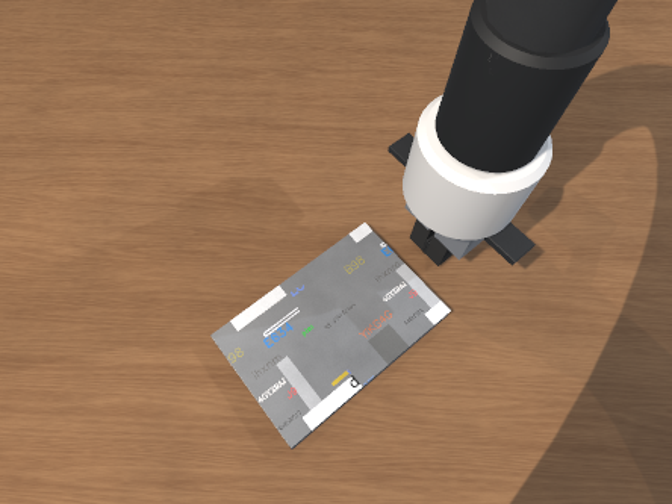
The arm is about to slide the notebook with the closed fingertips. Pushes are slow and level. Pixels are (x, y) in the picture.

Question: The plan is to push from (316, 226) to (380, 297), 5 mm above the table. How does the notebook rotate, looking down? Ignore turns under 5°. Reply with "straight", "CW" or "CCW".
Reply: CW
